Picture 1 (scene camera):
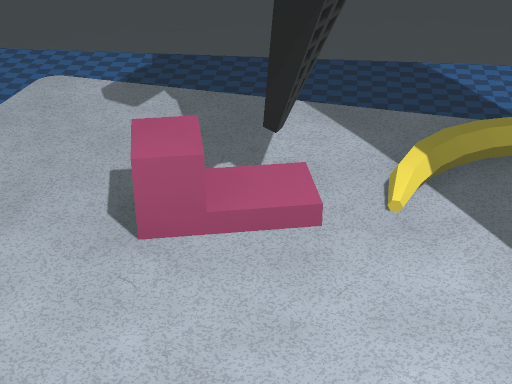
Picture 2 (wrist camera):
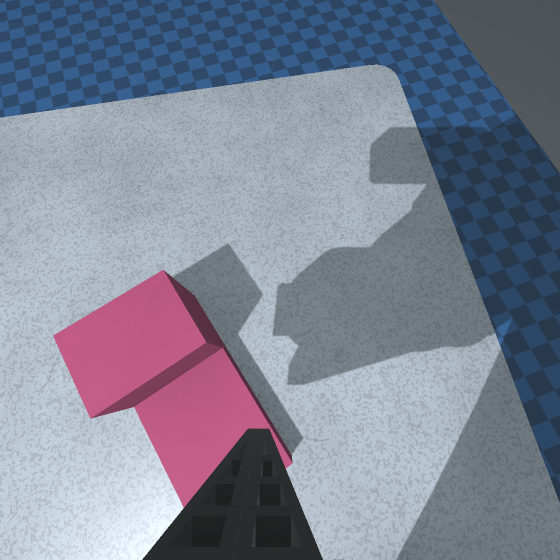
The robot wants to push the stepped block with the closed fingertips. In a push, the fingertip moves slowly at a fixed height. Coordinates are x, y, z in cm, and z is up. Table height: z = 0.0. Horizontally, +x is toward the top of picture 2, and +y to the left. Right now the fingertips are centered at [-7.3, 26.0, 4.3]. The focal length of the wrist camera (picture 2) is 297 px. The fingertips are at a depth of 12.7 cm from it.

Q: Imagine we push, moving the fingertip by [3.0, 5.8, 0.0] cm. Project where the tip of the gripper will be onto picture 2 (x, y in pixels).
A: [133, 367]

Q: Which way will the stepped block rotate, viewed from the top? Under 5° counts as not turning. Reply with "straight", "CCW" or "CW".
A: straight

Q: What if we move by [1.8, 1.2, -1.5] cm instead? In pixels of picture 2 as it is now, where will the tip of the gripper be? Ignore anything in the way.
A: [237, 391]
